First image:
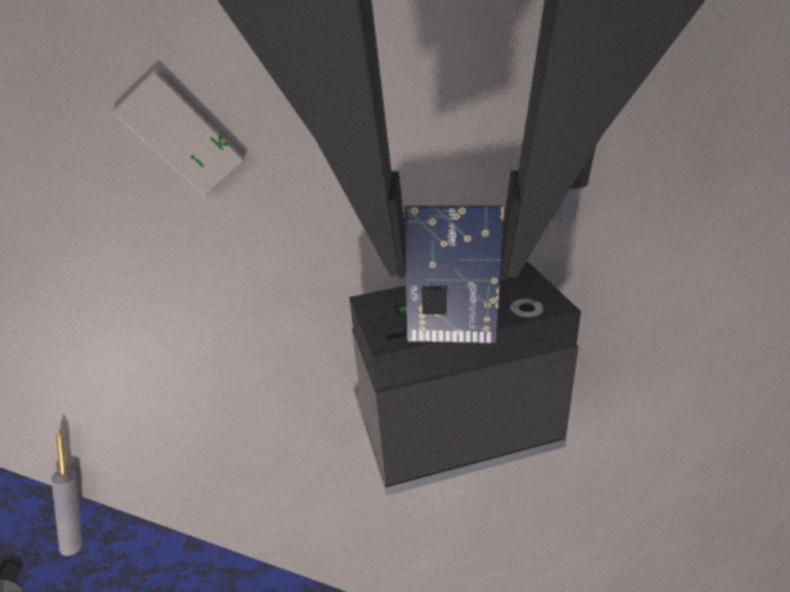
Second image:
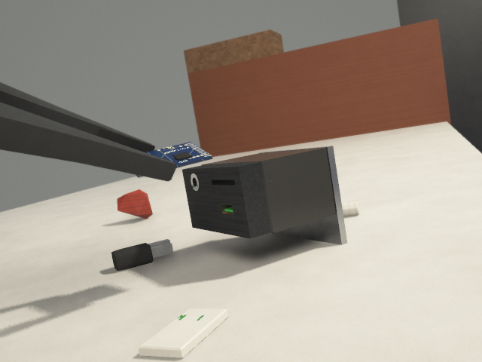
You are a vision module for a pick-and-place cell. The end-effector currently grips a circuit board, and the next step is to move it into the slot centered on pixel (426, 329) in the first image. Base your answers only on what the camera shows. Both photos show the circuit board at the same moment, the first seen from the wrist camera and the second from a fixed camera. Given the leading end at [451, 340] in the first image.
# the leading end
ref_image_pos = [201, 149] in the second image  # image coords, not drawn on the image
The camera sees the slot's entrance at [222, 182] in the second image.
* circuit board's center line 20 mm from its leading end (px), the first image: [452, 281]
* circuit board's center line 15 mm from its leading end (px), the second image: [177, 155]
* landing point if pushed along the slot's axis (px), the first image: [451, 363]
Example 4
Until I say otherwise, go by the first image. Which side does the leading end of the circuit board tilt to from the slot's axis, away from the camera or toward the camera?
toward
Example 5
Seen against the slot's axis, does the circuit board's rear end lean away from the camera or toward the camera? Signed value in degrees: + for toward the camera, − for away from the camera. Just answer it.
-4
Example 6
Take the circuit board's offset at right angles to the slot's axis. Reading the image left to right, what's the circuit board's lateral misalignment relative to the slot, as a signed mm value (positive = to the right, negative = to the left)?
+7.9 mm
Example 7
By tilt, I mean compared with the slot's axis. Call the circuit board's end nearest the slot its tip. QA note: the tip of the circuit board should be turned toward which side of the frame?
Right
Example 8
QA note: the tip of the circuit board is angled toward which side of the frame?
Left
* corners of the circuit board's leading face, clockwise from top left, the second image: [191, 141], [212, 156], [212, 158], [191, 144]
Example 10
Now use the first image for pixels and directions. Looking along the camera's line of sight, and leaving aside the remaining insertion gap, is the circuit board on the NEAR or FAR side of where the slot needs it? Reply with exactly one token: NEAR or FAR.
NEAR
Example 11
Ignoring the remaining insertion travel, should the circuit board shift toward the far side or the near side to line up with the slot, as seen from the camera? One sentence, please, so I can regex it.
It should shift toward the far side.
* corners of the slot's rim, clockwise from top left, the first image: [385, 335], [462, 318], [465, 323], [387, 340]
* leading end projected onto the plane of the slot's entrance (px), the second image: [215, 147]
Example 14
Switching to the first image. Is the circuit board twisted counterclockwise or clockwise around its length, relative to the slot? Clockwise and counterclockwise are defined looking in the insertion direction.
clockwise
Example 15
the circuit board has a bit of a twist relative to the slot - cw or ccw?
cw
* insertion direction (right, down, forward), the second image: [0.85, -0.19, 0.50]
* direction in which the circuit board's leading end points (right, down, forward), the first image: [0.03, 0.89, 0.46]
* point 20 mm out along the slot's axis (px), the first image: [423, 278]
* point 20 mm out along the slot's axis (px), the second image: [191, 189]
